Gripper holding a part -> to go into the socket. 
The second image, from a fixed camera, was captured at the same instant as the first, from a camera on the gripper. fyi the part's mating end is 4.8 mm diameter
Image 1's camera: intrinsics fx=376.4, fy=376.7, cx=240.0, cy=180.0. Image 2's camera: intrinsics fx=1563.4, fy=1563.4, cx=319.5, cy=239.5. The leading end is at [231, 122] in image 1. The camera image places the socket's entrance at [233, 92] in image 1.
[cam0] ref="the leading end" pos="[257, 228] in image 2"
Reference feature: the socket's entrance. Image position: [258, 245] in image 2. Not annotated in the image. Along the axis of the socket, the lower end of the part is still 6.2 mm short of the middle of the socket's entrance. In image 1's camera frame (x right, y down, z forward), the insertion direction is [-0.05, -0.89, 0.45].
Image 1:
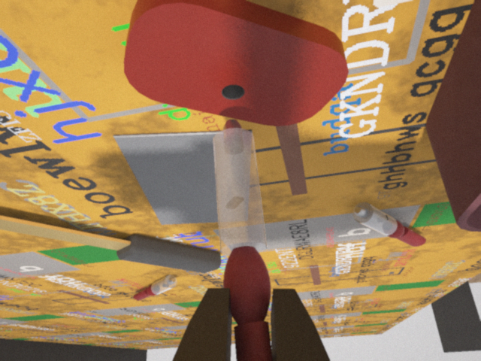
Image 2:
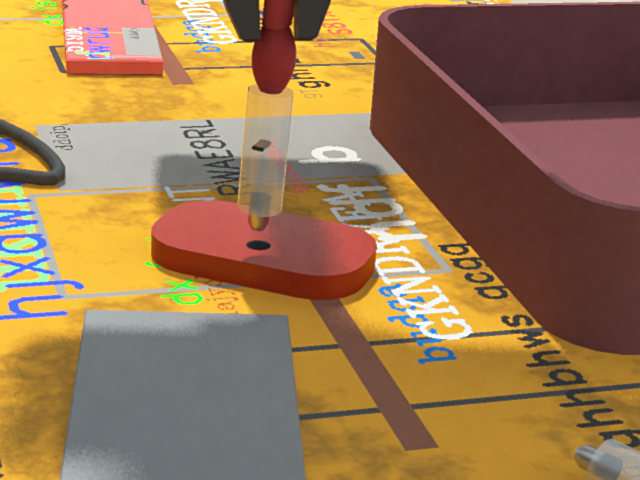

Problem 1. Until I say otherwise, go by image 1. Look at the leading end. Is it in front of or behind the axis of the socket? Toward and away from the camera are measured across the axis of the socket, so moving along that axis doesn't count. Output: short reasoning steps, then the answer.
Image 1: leading end at [231, 122], socket at [233, 92]
Image 2: leading end at [257, 228], socket at [258, 245]
Let g be the gap along the axis, d the offset away from image 1's camera, and s the offset to the right in image 1
s ≈ -0.7 mm
In image 1 it looks 7.7 mm out along the axis: 0.77 g + 0.64 d = 7.7
In image 2 it looks 3.9 mm out along the axis: 0.91 g - 0.41 d + 0.03 s = 3.9
Solving: g = 6.3 mm, d = 4.4 mm
Answer: behind
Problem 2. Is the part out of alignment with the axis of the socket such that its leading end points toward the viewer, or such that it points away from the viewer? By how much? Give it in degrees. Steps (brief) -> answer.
If it were straight, the part would be seen about 55° from end-on
It's seen about 55° from end-on
Its back end leans 55 - 55 = 0°
Answer: 0 deg
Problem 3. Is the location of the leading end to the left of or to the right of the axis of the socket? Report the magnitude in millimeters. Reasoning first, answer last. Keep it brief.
Leading end at [231, 122], socket at [233, 92]
Gap along the axis ≈ 6.2 mm
Pushed straight in, it lands at [230, 103]
Its miss has a component of 2.7 px to the left
Scale that way ≈ 3.81 px/mm
Offset = 2.7 / 3.81 = 0.7 mm
Answer: left, 0.7 mm
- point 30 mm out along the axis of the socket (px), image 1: [238, 199]
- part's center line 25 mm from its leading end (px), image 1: [240, 211]
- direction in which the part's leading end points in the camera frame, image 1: [-0.09, -0.89, 0.44]
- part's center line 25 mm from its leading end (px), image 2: [267, 127]
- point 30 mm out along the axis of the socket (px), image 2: [264, 126]
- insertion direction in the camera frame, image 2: [-0.06, 0.91, 0.40]
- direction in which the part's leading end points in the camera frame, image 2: [-0.10, 0.91, 0.40]
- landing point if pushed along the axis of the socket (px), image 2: [256, 252]
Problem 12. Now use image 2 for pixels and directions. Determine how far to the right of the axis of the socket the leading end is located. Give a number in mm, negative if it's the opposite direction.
-0.4
